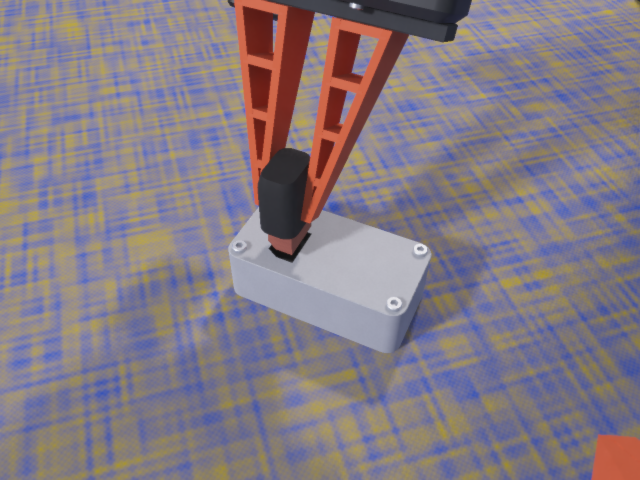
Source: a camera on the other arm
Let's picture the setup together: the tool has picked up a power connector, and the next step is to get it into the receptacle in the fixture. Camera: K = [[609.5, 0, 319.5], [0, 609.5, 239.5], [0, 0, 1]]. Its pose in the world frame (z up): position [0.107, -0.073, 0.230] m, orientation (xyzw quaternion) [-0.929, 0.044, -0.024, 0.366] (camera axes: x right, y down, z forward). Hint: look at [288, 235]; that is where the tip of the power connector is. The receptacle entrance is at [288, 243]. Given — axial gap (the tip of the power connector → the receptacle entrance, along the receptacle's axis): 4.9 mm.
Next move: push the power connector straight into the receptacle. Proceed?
Yes. It's lined up and straight, so guide it straight in.

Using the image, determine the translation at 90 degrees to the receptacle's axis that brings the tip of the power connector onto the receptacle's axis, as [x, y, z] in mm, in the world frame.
[0.1, 0.1, 0.0]

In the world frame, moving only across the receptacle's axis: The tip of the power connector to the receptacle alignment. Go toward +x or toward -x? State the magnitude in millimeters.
0 mm

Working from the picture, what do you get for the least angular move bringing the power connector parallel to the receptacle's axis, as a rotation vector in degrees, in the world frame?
[0, 0, 0]
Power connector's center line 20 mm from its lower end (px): [287, 203]
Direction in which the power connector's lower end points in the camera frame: [-0.01, 0.68, 0.73]
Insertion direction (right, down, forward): [-0.01, 0.68, 0.73]
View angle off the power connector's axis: 44°
